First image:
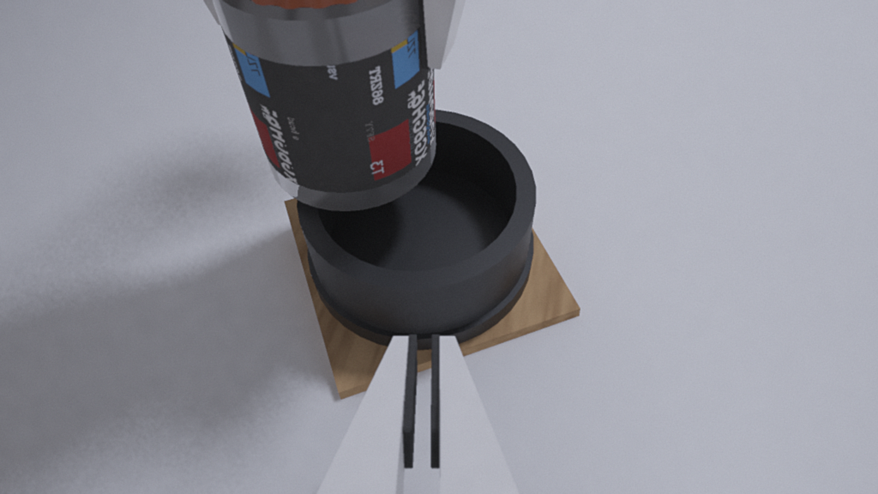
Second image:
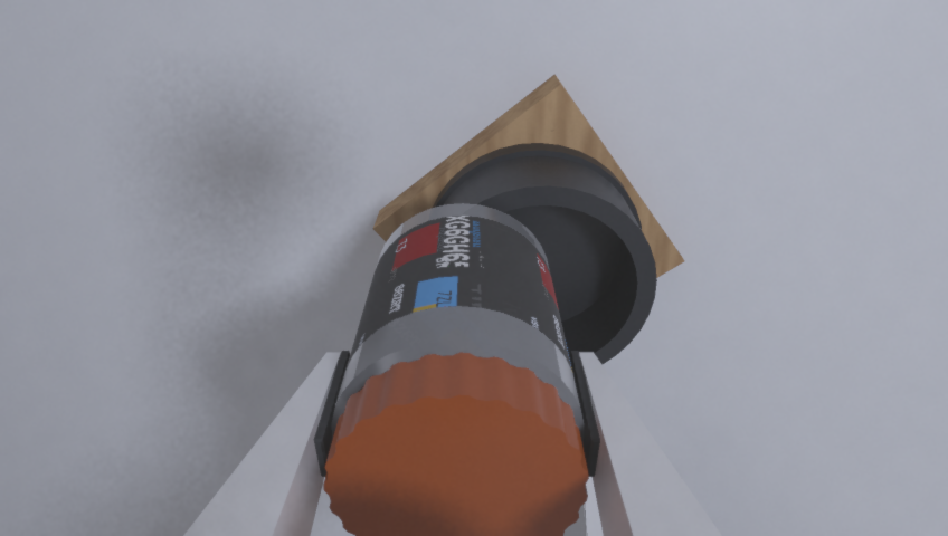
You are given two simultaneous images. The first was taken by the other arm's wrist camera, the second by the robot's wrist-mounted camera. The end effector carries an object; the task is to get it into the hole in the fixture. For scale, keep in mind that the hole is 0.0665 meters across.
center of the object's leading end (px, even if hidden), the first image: (353, 151)
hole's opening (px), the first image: (416, 188)
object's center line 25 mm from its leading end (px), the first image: (343, 93)
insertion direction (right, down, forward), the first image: [0.02, 0.59, 0.81]
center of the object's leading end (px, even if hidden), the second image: (463, 279)
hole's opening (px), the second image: (538, 294)
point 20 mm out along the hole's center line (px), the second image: (544, 330)
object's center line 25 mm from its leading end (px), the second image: (461, 324)
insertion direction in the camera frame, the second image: [0.01, -0.51, 0.86]
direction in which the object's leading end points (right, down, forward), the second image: [0.00, -0.51, 0.86]
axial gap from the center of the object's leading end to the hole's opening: 2.8 mm
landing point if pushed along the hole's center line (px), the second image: (463, 275)
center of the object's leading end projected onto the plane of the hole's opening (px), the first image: (354, 156)
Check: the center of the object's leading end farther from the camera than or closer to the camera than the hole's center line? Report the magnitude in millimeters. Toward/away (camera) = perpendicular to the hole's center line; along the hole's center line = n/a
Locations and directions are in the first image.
18.3 mm farther
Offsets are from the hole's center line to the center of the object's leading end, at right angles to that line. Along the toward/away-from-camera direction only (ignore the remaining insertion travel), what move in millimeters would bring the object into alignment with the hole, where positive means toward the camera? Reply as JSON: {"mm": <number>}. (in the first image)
{"mm": 18.3}
